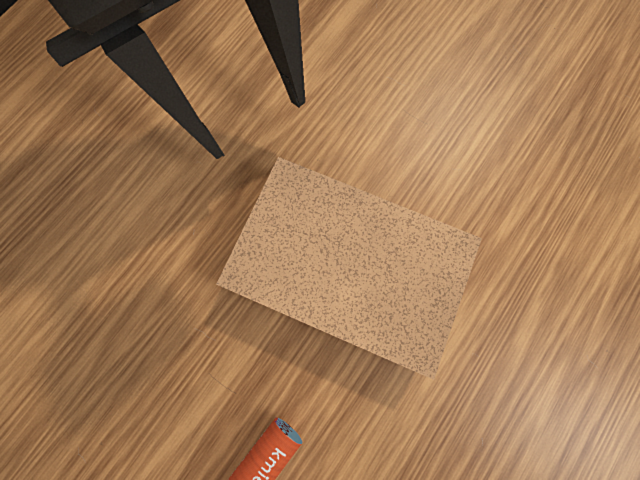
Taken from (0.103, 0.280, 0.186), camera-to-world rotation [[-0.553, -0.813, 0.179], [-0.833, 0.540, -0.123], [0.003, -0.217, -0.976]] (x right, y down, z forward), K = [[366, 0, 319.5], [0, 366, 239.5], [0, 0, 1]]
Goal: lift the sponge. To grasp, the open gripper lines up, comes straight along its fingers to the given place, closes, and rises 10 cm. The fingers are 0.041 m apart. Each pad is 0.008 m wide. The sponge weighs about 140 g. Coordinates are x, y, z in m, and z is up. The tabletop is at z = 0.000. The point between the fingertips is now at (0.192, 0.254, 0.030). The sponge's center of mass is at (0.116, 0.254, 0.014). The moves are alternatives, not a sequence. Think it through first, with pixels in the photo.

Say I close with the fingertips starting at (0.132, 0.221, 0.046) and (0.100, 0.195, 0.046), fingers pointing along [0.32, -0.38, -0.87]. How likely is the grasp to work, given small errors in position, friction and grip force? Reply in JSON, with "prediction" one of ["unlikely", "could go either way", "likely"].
Open fingertips: (399, 179) and (498, 206)
Their height above the table: 0.046 m
Way in: clear.
Between the pads: nothing. They close 0.032 m to the side of it.
Answer: {"prediction": "unlikely"}

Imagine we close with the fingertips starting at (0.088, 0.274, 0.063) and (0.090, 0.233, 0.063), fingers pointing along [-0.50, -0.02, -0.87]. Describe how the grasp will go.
Open fingertips: (359, 348) and (456, 274)
Their height above the table: 0.063 m
Way in: clear.
Between the pads: nothing. They close 0.038 m short of it.
Answer: The fingers miss it, and close on air.
